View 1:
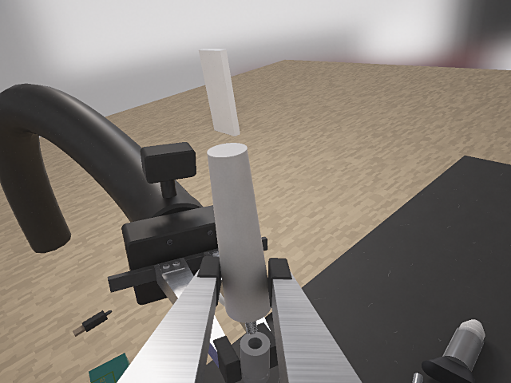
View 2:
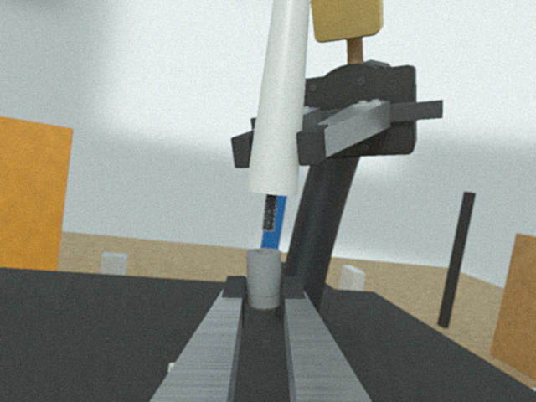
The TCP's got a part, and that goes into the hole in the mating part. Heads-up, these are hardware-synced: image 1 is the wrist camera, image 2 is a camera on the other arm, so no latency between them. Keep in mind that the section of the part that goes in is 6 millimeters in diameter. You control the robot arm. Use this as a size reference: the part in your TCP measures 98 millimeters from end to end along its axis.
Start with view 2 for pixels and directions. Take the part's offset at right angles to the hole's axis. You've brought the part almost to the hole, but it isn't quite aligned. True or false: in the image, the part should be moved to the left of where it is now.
True
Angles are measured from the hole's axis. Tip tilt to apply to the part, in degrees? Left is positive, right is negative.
-5.1°
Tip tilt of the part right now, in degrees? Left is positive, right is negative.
+5.1°
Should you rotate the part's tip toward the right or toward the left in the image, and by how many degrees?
Toward the right, 5.1°
